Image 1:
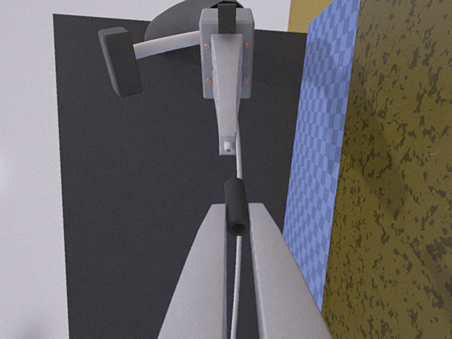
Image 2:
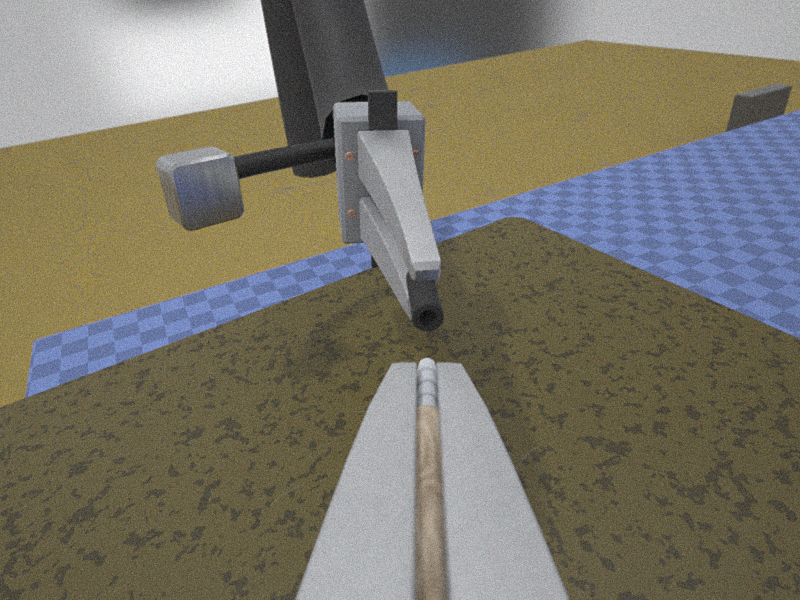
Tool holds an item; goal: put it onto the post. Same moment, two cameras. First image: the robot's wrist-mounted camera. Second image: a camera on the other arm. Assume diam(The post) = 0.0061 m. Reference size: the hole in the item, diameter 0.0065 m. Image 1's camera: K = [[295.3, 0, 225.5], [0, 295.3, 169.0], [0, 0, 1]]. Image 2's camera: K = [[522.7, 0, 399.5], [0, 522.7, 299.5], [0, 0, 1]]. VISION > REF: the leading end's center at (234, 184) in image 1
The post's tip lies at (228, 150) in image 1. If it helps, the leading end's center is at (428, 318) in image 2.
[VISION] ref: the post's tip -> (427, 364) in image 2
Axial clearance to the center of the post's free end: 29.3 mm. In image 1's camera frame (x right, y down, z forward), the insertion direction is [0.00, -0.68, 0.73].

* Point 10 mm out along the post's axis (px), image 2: (427, 344)
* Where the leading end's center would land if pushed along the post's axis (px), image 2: (427, 372)
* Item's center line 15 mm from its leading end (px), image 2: (423, 297)

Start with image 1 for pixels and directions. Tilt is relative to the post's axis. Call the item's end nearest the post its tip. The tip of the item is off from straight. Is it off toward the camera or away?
away

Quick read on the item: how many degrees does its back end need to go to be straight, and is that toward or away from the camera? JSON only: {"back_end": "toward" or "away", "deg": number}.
{"back_end": "away", "deg": 6}
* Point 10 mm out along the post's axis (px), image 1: (229, 161)
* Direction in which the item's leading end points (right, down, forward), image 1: [-0.04, -0.59, 0.80]
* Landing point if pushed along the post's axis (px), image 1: (233, 150)

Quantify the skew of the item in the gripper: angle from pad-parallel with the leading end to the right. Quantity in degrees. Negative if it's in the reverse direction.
-2
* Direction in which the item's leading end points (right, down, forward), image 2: [0.06, 0.47, -0.88]
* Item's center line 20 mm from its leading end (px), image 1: (237, 210)

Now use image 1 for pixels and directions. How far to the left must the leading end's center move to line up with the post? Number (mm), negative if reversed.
+3

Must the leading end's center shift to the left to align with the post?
Yes

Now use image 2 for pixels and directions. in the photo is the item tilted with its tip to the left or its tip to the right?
right

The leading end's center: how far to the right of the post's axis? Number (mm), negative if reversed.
0
